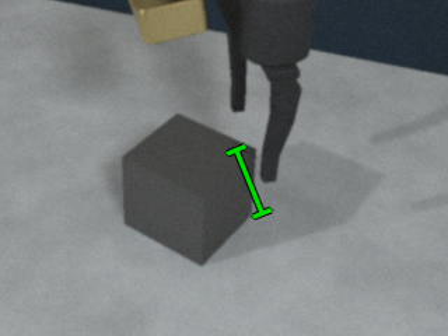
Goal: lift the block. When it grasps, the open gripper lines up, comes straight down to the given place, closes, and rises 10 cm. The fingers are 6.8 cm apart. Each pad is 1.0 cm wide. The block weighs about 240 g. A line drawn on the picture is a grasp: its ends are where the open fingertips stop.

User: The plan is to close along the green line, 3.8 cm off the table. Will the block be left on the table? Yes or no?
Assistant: Yes
